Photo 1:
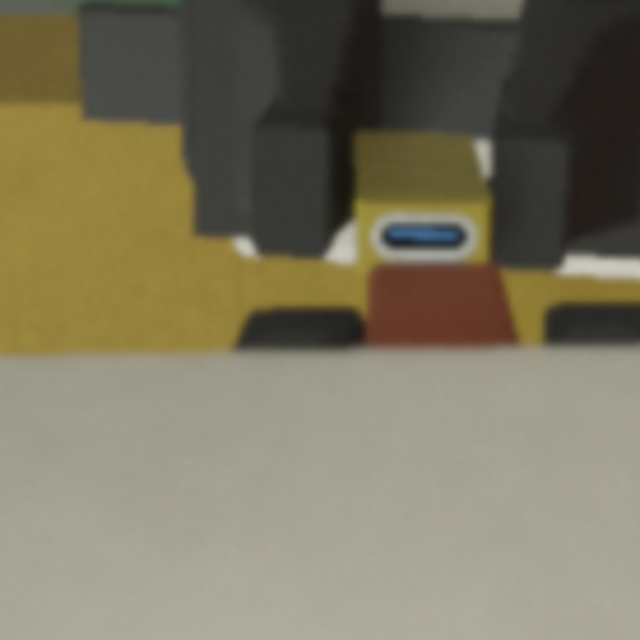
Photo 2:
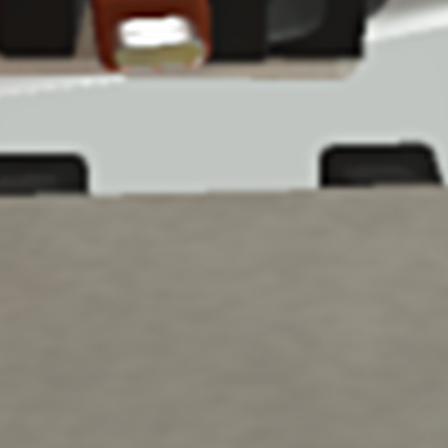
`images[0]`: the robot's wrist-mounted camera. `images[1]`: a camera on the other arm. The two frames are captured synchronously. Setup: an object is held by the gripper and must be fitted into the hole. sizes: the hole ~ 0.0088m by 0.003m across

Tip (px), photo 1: x=429, y=273
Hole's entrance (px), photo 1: x=423, y=236
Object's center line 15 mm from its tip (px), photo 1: x=438, y=338
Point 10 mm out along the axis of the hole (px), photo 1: x=429, y=269
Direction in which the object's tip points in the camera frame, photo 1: [-0.06, -0.32, 0.94]
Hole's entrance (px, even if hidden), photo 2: x=181, y=244
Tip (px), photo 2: x=159, y=55
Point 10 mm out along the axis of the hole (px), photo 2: x=169, y=196
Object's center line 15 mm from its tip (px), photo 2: x=147, y=12
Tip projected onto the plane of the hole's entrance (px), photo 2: x=192, y=166
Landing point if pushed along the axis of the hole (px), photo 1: x=414, y=177
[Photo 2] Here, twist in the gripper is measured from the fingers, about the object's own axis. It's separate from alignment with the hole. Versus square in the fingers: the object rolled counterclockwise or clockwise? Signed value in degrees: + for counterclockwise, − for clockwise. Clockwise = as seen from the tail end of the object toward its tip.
-4
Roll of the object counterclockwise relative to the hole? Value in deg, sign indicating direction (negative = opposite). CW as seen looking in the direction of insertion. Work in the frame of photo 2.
0
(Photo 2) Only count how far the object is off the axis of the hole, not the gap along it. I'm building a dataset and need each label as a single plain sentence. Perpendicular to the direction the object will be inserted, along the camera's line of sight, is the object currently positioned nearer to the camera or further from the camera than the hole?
It is positioned nearer to the camera.
